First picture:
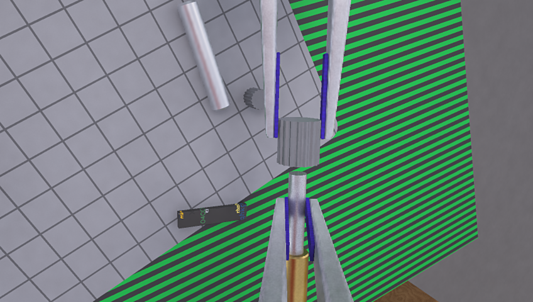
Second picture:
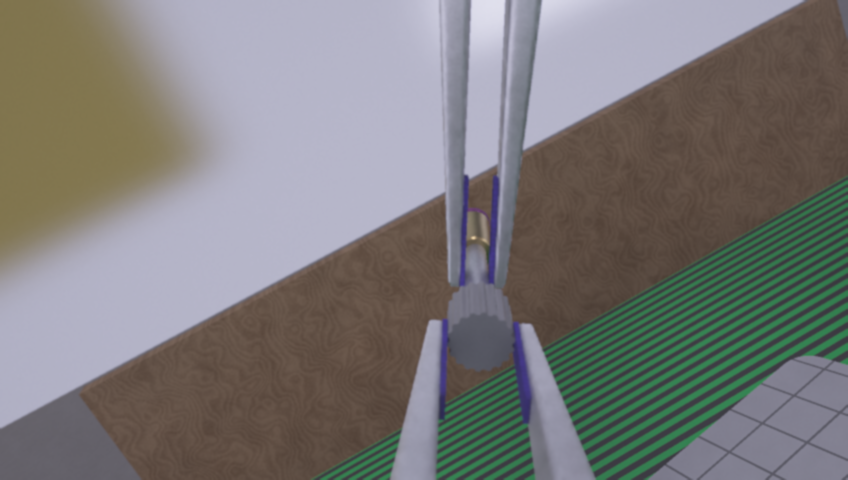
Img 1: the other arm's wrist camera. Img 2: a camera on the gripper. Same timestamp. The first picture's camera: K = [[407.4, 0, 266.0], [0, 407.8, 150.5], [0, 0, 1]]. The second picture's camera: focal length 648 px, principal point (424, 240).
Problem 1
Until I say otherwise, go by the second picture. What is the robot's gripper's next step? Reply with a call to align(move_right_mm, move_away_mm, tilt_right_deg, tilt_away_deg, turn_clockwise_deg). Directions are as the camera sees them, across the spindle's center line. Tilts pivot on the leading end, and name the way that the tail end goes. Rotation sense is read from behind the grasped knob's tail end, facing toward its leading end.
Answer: align(-0.1, 0.0, 0, 0, 0)
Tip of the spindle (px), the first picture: (297, 173)
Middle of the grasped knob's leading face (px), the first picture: (297, 162)
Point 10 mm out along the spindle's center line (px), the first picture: (298, 151)
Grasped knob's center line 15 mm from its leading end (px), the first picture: (299, 129)
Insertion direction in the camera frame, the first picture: [-0.02, 0.98, 0.20]
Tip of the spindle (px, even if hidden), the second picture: (477, 301)
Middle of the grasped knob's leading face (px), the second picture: (478, 309)
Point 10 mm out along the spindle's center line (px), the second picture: (478, 317)
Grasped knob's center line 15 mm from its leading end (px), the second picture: (480, 334)
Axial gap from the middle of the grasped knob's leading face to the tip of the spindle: 5.0 mm
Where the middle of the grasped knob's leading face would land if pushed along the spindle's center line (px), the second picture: (478, 301)
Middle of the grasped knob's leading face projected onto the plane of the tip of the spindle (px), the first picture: (297, 173)

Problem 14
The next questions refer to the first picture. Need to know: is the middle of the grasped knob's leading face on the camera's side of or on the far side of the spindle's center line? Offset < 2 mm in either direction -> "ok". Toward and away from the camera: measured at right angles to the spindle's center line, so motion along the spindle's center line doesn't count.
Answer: ok
